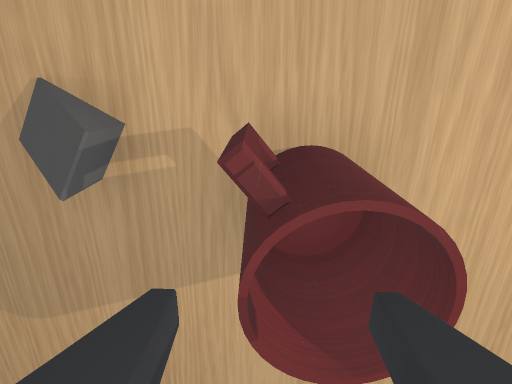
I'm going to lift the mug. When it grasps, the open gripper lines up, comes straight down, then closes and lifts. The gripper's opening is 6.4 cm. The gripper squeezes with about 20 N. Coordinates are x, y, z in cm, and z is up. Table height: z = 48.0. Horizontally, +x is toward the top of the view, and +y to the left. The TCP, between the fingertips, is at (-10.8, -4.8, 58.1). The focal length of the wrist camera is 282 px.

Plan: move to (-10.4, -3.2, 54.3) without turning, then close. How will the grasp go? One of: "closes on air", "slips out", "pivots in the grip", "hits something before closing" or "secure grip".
secure grip

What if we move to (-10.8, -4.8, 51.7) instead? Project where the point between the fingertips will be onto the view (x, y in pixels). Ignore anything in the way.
(268, 223)

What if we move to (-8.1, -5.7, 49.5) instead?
(283, 165)

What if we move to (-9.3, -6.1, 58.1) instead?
(319, 270)

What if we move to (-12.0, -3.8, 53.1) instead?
(250, 256)

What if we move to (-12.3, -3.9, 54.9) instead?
(250, 282)
